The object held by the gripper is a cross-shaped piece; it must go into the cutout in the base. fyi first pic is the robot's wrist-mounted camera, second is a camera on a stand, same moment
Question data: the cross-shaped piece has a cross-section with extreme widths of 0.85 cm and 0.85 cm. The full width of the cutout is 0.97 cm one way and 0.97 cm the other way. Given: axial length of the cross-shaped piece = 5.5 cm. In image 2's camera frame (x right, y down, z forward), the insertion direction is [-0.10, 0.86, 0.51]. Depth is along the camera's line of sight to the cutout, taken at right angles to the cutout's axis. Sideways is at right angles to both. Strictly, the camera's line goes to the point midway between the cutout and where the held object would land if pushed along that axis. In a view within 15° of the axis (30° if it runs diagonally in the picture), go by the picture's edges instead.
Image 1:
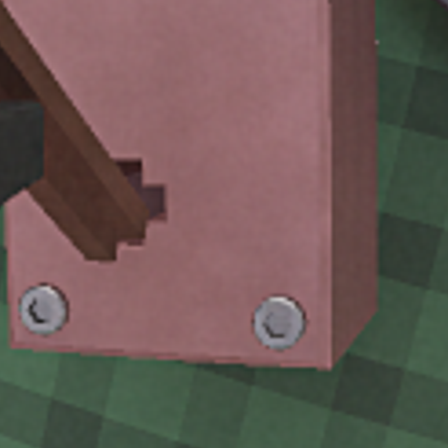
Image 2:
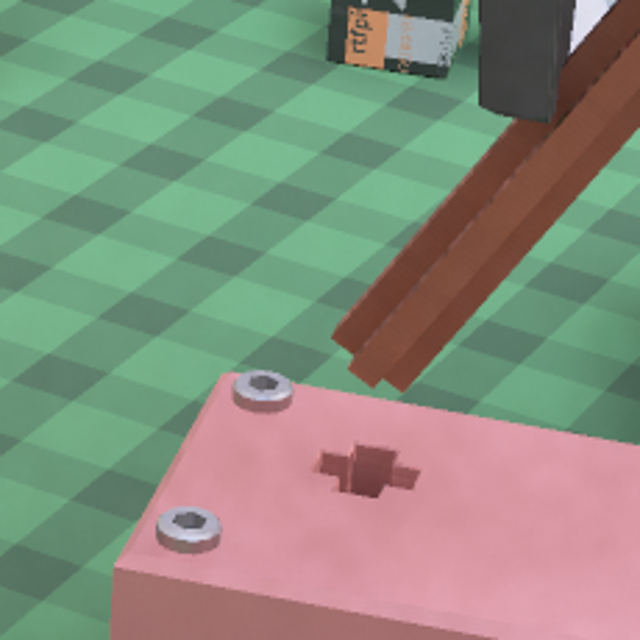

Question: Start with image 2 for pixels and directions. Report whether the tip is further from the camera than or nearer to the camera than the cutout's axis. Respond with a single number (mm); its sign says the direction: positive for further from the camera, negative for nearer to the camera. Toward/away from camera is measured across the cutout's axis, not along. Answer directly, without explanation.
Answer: -3.1
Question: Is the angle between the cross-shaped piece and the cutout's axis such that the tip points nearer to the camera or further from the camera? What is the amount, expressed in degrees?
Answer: further, 7°
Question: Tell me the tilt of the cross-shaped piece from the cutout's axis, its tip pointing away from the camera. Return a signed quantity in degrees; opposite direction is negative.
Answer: 7
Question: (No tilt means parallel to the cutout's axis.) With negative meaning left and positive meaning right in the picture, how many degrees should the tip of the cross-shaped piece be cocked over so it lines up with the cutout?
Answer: 31°
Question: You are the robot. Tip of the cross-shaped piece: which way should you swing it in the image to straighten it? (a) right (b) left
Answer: a
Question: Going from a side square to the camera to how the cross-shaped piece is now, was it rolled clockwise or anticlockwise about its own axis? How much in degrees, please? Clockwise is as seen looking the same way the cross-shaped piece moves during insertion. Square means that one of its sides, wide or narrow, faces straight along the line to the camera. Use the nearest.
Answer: anticlockwise, 7°
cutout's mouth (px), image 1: x=124, y=203
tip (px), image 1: x=108, y=223
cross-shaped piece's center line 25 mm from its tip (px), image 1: x=22, y=114
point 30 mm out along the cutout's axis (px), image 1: x=14, y=247
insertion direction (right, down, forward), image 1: [0.33, -0.01, 0.94]
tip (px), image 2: x=370, y=358
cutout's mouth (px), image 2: x=366, y=469
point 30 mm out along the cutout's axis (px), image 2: x=394, y=185
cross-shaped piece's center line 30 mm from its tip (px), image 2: x=565, y=135
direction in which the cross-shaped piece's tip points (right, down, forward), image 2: [-0.59, 0.63, 0.51]
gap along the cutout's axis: 13.6 mm
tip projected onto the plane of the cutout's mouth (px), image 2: x=358, y=485
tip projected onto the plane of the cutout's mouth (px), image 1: x=150, y=204
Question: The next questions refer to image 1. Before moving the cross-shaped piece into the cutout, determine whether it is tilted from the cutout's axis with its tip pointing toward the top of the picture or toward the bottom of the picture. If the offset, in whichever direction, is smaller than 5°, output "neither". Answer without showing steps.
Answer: down
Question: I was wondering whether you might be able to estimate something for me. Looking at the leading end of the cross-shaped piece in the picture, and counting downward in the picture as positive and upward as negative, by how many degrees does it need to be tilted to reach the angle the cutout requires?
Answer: -28°
